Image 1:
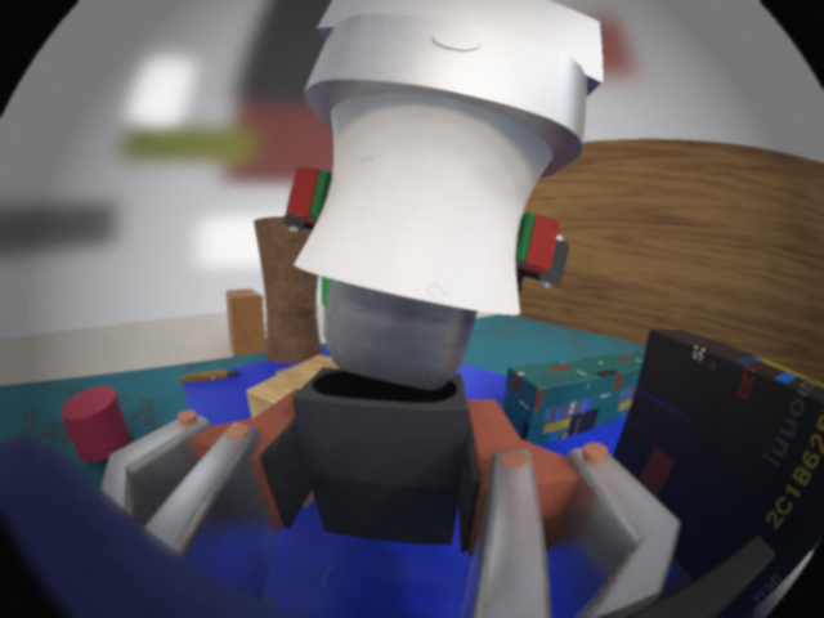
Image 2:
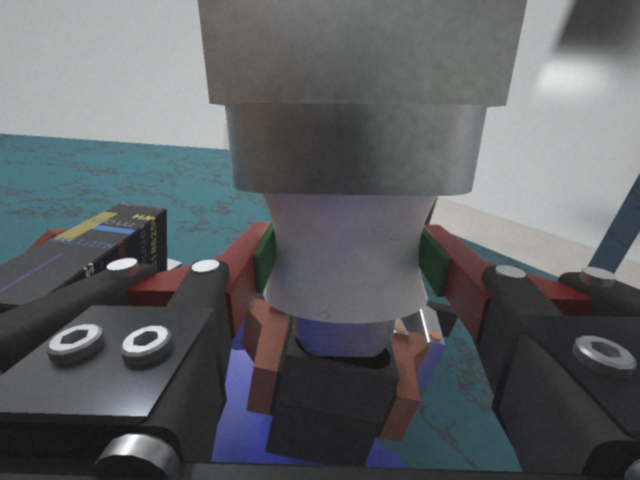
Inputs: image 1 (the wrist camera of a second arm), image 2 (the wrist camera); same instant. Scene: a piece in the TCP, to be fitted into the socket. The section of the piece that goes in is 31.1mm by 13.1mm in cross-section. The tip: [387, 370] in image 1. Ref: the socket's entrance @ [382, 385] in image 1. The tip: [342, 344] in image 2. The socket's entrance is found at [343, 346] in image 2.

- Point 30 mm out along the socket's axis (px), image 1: [381, 242]
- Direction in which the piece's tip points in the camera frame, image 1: [-0.22, 0.96, 0.20]
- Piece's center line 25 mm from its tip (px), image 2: [345, 274]
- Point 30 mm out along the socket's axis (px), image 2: [367, 267]
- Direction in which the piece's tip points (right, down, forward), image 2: [-0.01, 0.94, 0.35]
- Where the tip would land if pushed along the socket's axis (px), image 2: [340, 350]
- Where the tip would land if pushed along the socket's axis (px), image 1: [388, 381]
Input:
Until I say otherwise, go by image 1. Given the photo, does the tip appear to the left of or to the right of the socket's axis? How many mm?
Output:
1.2 mm right
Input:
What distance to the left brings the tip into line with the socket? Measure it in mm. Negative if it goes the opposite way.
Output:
+1.2
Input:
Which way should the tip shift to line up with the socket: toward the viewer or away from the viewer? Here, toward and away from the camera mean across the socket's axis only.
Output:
Toward
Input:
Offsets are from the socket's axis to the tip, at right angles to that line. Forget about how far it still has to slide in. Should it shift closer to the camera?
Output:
Yes
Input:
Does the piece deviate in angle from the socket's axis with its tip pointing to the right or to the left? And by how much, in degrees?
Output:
12° left
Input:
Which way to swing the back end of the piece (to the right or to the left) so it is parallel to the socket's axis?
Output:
Left
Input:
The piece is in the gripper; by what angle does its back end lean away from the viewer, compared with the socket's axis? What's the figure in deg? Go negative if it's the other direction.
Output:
-3
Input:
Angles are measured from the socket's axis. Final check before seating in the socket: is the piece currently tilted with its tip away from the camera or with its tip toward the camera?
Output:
It is tilted with its tip 3° away from the camera.
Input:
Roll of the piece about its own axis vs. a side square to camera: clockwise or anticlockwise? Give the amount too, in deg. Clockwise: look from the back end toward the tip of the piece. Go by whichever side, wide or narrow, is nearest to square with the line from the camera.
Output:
4° clockwise
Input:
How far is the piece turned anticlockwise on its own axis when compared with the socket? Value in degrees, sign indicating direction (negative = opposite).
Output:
+1
